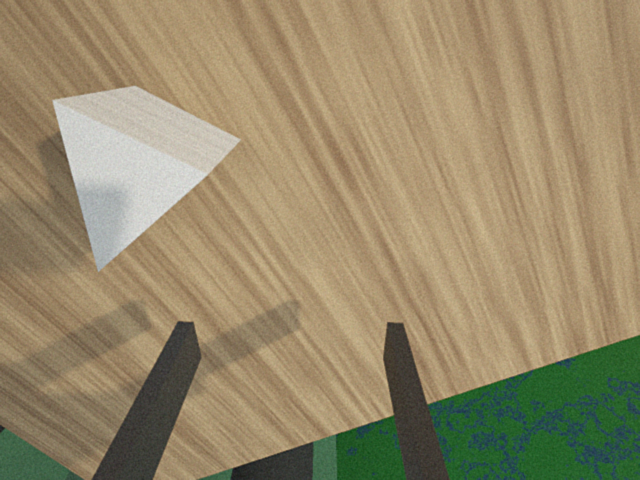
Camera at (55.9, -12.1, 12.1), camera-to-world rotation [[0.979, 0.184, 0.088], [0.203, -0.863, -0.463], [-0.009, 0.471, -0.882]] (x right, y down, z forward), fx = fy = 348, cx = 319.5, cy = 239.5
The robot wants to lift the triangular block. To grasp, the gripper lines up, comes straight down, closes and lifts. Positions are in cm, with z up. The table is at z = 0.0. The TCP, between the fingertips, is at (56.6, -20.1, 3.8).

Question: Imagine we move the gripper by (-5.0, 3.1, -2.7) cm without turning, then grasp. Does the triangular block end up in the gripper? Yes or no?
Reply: Yes

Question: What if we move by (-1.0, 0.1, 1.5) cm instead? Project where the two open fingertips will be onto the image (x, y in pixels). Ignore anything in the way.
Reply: (144, 368) and (358, 369)
